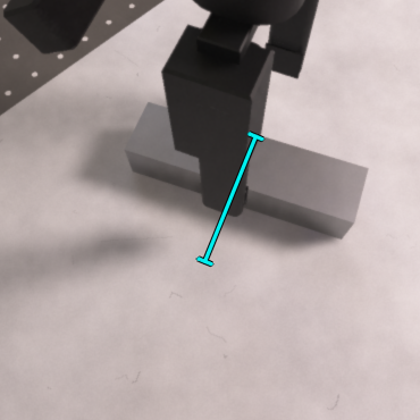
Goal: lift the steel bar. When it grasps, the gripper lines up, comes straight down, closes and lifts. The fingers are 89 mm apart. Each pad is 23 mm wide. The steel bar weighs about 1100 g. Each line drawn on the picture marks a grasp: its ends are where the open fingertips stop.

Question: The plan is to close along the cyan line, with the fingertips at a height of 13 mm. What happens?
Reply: It's held firmly, and lifts cleanly.
